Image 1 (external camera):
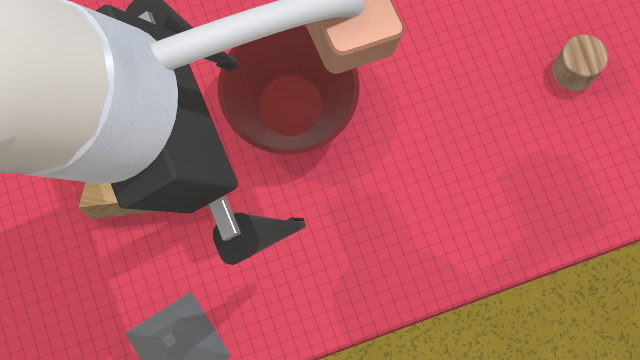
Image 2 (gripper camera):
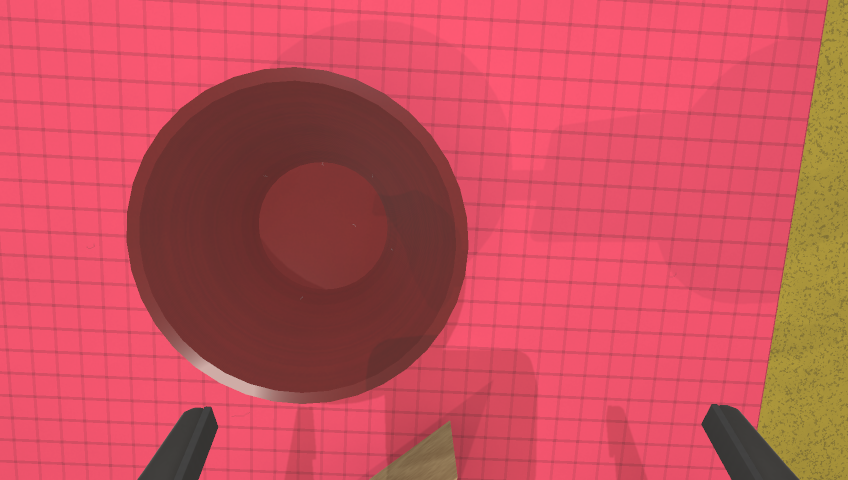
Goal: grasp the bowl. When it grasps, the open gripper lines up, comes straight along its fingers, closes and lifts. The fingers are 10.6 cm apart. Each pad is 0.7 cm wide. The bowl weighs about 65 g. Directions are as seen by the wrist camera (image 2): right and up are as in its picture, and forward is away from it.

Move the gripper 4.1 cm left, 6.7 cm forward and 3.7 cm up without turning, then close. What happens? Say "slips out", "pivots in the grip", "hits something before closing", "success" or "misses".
success

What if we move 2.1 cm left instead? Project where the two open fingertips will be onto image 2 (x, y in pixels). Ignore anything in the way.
(116, 416) and (607, 413)

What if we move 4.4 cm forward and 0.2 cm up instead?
(275, 357) and (625, 356)

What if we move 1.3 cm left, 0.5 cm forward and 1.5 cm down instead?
(169, 473) and (636, 470)
